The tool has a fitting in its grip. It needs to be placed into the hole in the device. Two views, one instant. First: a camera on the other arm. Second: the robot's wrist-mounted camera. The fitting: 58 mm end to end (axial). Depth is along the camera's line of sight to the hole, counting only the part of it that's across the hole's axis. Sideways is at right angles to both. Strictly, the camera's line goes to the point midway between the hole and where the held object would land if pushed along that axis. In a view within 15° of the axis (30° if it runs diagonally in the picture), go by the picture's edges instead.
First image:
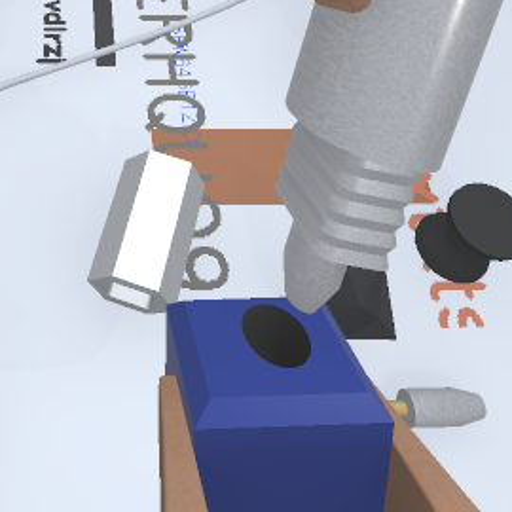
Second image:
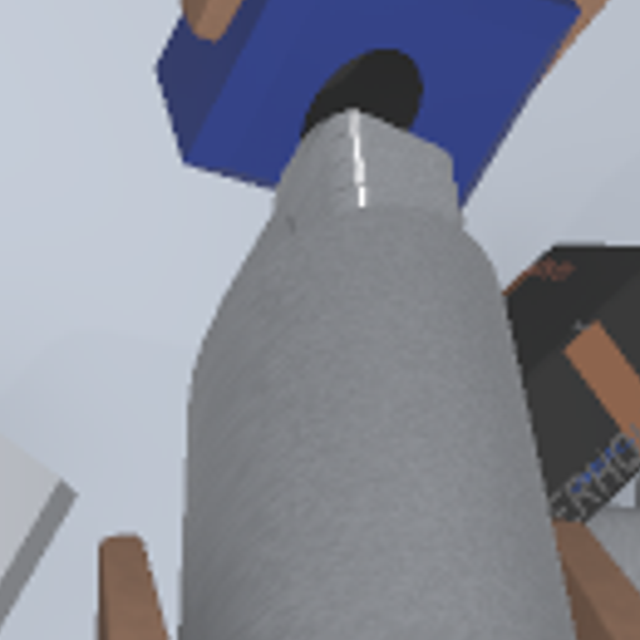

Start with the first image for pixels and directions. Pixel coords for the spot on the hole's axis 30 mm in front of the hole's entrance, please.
[288, 129]
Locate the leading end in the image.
[300, 298]
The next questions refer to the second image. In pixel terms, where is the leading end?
[325, 152]
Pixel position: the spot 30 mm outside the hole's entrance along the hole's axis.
[490, 398]
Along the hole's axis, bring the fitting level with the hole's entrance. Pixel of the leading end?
[311, 118]
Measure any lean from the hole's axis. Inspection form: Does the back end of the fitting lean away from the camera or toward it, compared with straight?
The back end leans 9° toward the camera.
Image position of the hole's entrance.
[361, 116]
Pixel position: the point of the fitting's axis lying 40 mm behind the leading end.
[354, 541]
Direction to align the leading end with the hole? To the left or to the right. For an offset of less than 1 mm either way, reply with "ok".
right
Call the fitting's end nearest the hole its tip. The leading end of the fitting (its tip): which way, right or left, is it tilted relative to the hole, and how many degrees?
Right, 10°
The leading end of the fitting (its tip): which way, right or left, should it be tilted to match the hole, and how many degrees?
Left, 10°
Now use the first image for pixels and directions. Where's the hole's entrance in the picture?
[275, 333]
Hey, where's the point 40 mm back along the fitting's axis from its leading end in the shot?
[394, 18]
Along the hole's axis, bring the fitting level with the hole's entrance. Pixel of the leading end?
[298, 325]
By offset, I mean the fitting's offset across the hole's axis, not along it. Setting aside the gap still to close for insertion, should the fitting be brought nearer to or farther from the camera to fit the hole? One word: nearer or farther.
nearer
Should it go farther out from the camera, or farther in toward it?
Farther in toward the camera, 2.6 mm.
